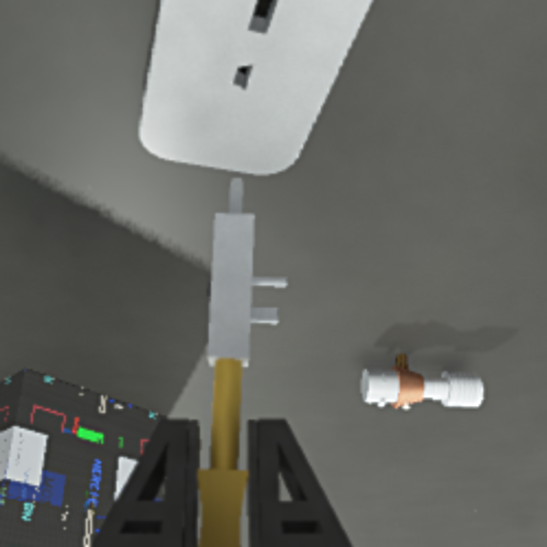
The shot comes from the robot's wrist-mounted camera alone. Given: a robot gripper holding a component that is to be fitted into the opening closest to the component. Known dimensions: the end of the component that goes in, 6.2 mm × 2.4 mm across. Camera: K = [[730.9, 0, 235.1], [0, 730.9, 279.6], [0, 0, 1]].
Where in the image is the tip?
[236, 181]
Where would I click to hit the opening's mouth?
[242, 76]
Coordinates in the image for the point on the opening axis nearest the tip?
[241, 173]
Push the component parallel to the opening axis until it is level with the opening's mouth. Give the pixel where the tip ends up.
[238, 85]
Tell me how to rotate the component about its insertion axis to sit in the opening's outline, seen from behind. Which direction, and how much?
Clockwise, 14 degrees
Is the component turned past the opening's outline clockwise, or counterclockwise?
counterclockwise
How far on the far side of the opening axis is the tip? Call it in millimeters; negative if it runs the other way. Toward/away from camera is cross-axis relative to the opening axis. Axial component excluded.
+2.5
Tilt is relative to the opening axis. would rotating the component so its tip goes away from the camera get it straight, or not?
yes
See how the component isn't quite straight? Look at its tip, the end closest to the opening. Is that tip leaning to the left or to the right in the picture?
Right
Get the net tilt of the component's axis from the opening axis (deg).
16°
